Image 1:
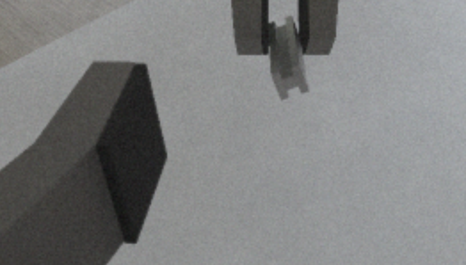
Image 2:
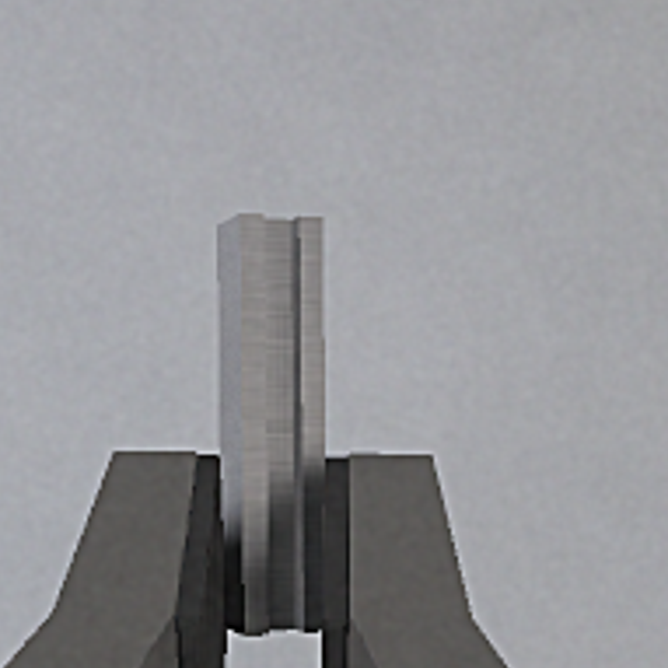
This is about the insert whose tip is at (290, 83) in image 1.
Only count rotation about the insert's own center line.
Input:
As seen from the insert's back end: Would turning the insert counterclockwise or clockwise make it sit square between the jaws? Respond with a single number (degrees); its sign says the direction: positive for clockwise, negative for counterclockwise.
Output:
-20

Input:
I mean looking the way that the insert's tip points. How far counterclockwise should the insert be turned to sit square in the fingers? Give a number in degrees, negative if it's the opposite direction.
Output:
+20

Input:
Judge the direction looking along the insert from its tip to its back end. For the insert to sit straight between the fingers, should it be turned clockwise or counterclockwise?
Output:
Clockwise

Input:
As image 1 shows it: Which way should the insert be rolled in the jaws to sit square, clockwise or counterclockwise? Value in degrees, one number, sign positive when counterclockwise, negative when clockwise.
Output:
-20
